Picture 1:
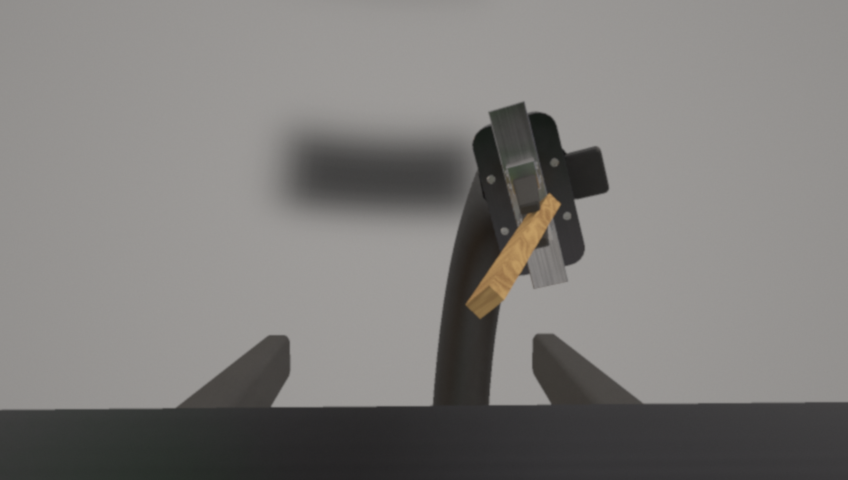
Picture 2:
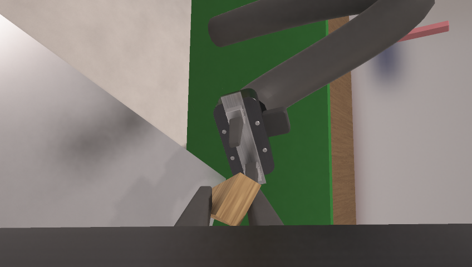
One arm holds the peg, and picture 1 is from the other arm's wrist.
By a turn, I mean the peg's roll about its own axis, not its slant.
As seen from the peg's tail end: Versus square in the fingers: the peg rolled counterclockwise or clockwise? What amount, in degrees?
Clockwise, 31°
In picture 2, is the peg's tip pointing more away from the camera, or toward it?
Away
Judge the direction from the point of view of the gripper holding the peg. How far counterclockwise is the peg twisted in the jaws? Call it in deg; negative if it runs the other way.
-31
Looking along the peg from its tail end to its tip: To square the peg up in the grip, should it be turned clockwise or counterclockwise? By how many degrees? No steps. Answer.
Counterclockwise, 31°
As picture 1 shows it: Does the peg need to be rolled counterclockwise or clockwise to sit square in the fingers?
Clockwise
